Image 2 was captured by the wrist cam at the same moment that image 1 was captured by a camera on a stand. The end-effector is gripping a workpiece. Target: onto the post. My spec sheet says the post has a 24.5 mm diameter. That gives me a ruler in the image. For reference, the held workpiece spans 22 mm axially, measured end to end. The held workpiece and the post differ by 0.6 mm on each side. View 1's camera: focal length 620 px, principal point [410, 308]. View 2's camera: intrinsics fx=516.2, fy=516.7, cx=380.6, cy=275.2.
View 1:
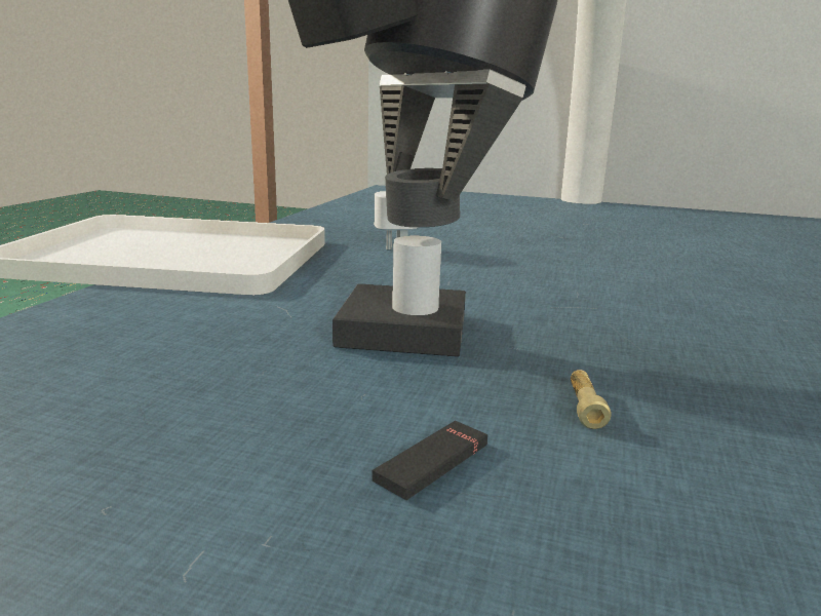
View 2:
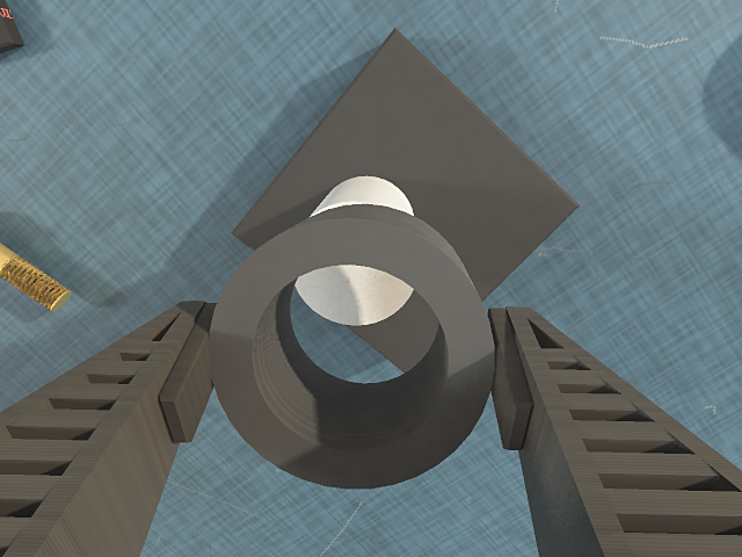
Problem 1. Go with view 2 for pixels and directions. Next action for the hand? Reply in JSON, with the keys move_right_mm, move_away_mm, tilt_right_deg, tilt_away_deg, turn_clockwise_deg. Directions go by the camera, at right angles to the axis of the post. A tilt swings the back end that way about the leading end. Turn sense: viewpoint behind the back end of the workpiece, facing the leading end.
{"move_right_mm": -3.7, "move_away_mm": -4.3, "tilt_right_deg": 2, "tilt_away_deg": 5, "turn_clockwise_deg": 0}
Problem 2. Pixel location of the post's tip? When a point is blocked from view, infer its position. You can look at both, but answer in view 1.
[417, 240]
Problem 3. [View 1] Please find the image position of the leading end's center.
[423, 217]
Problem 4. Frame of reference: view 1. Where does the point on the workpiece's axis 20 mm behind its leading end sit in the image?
[422, 178]
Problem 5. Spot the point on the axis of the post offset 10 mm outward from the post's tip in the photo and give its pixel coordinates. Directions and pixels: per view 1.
[418, 221]
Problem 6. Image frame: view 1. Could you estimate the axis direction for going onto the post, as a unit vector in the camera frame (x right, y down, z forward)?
[-0.03, 0.94, 0.33]
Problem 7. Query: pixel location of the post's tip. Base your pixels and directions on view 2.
[354, 265]
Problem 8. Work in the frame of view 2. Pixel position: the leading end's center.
[364, 313]
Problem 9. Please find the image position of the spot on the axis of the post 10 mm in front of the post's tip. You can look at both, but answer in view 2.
[349, 283]
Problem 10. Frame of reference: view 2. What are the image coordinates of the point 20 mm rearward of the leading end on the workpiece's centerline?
[351, 356]
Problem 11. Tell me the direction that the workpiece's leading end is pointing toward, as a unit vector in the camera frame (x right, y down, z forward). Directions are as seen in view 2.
[0.06, -0.22, 0.97]
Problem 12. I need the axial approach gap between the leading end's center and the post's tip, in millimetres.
11.1 mm
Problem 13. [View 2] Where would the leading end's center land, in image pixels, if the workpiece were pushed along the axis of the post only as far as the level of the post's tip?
[368, 291]
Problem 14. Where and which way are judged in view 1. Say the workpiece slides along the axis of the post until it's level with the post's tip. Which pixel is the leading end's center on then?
[422, 238]
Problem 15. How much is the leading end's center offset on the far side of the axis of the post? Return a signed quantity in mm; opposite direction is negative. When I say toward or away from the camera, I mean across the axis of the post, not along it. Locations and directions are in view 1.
+5.1
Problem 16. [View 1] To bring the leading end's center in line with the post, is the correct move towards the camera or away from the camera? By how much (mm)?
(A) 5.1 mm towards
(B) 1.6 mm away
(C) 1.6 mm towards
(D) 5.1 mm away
A
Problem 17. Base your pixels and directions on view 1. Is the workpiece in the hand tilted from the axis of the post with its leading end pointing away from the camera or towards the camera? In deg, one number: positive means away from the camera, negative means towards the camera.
+4
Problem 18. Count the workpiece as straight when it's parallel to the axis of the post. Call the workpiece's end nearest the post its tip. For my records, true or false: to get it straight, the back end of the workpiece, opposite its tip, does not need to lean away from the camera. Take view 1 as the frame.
False
